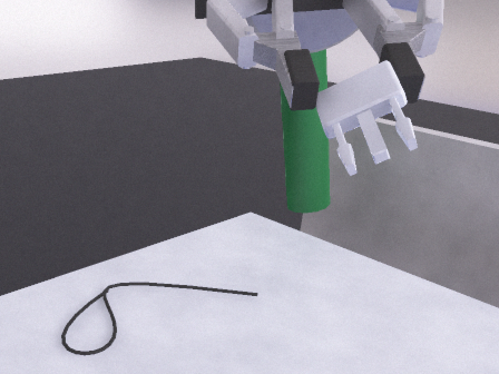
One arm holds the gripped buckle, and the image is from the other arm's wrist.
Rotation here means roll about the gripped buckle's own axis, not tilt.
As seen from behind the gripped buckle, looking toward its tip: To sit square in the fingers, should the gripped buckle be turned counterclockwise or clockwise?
Counterclockwise
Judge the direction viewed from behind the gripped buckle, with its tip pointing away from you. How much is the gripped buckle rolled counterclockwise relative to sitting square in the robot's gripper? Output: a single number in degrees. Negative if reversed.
-26
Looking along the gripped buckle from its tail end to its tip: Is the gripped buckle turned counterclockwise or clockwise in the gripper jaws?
Clockwise
